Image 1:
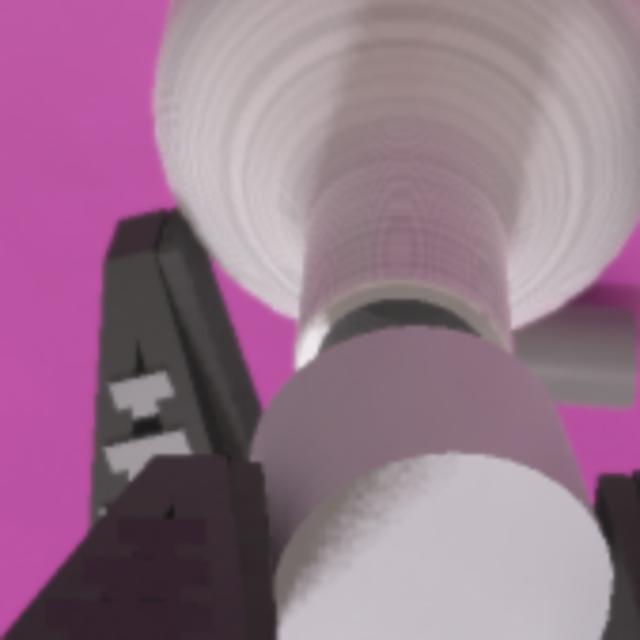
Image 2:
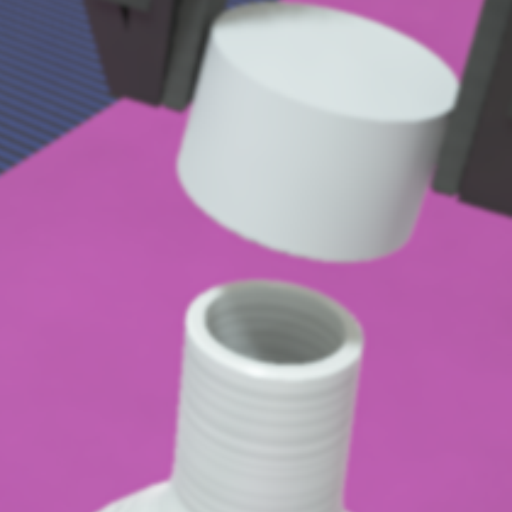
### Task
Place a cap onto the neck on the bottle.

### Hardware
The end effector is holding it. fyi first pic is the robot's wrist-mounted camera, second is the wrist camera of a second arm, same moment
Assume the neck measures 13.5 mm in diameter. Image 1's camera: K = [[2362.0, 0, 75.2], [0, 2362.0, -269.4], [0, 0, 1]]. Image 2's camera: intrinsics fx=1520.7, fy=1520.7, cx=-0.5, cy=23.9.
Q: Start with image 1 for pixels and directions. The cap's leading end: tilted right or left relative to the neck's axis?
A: left
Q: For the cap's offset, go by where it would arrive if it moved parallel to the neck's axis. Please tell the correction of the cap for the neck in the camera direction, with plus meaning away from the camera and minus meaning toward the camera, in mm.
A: +2 mm
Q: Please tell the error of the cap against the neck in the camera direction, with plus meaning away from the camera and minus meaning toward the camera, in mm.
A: -2 mm
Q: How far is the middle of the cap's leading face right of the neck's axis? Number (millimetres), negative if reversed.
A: 0
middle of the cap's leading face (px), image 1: (406, 458)
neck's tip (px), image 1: (403, 375)
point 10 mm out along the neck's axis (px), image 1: (403, 476)
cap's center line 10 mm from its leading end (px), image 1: (436, 574)
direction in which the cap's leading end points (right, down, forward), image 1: [-0.03, -0.33, 0.94]
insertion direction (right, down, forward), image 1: [0.13, -0.33, 0.94]
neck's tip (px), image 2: (274, 324)
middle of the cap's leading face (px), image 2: (293, 194)
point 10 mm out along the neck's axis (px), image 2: (286, 211)
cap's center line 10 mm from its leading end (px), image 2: (328, 79)
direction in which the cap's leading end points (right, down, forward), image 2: [-0.17, 0.89, 0.42]
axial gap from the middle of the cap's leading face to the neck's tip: 11 mm
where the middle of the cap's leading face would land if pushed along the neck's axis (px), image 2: (280, 313)
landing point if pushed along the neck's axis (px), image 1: (406, 352)
